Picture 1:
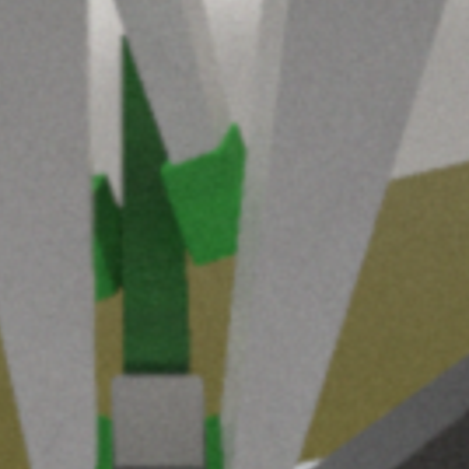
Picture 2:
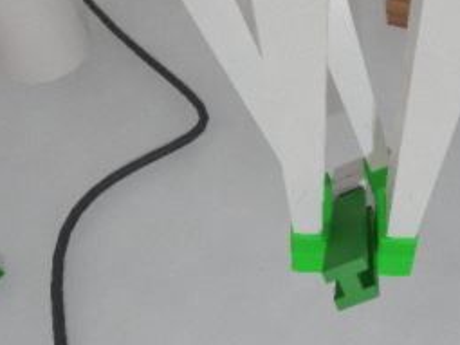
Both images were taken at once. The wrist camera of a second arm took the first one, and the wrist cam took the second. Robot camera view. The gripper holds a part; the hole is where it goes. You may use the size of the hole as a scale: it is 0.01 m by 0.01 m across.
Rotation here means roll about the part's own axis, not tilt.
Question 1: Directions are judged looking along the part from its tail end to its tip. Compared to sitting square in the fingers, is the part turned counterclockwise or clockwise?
counterclockwise
